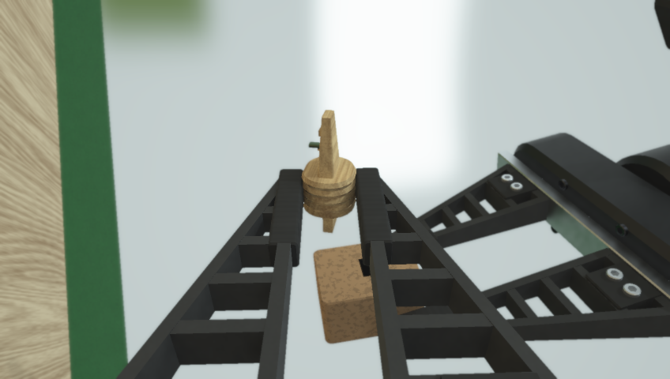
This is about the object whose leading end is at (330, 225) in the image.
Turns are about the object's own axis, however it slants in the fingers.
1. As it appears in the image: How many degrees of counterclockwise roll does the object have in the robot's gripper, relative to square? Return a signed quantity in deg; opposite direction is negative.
-12
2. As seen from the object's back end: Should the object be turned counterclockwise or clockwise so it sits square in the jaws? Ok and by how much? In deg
counterclockwise, 12 degrees
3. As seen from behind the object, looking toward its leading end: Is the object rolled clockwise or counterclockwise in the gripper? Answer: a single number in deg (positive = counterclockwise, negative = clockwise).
-12
